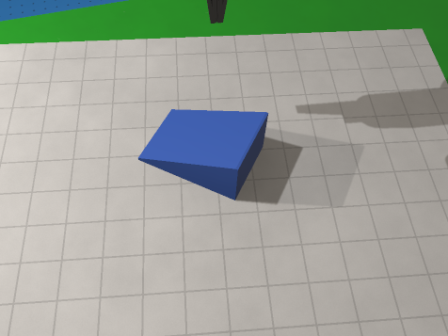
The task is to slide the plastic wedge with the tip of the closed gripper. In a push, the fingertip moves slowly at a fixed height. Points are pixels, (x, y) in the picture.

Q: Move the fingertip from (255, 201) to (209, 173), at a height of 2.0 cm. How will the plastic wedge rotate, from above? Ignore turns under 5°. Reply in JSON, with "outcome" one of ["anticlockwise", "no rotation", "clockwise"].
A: {"outcome": "clockwise"}

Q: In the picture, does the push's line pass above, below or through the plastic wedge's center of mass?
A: Below it

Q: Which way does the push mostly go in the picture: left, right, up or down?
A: left
